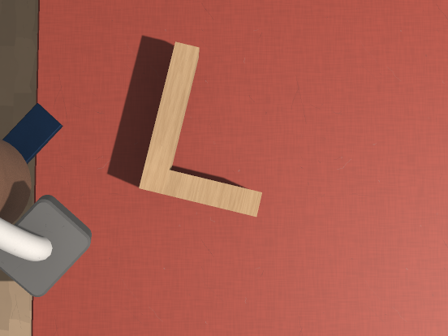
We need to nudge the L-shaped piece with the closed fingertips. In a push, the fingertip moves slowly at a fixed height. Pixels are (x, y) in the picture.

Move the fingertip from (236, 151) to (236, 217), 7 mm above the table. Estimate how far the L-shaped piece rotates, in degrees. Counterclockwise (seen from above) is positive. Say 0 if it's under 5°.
-23
